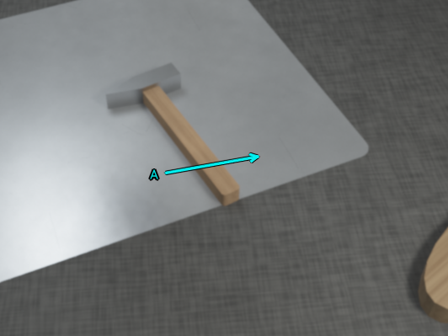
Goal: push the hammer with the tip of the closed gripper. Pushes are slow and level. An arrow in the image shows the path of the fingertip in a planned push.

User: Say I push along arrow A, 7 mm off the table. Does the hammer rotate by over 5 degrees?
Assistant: Yes

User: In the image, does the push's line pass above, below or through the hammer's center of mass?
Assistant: Below it

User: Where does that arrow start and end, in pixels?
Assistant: From (166, 172) to (257, 156)
